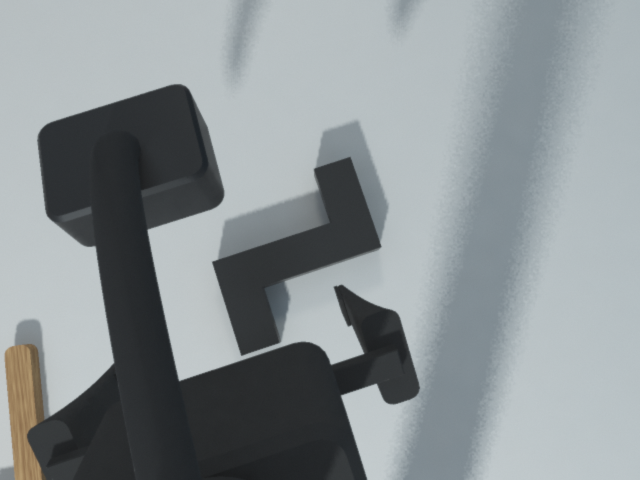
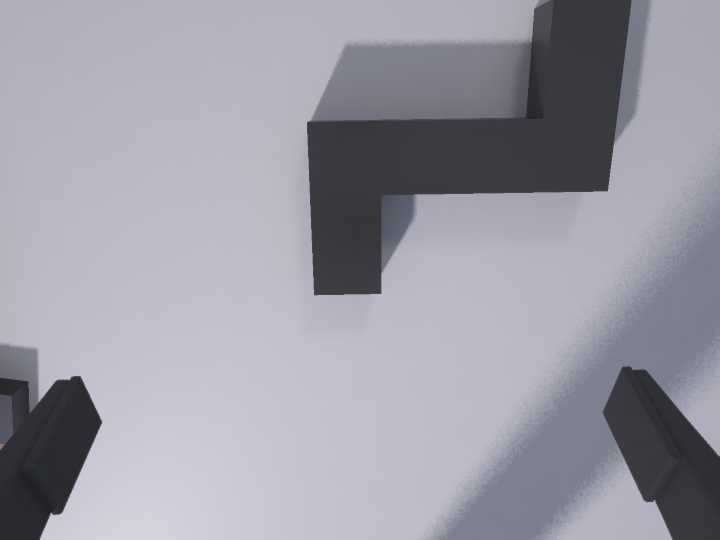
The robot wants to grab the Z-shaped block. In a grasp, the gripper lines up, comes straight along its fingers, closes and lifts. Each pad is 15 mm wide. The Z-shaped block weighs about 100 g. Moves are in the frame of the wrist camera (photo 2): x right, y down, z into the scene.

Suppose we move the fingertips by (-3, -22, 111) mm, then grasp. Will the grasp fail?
No

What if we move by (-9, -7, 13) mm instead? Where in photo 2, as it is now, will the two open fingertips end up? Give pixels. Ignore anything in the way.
(85, 355) and (548, 347)

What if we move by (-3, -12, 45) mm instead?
(159, 322) and (529, 316)

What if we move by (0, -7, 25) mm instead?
(141, 349) and (565, 342)

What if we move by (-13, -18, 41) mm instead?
(120, 302) and (499, 296)

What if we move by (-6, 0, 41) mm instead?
(143, 364) and (522, 357)

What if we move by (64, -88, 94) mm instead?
(380, 114) and (661, 111)

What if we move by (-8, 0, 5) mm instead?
(68, 392) and (563, 383)
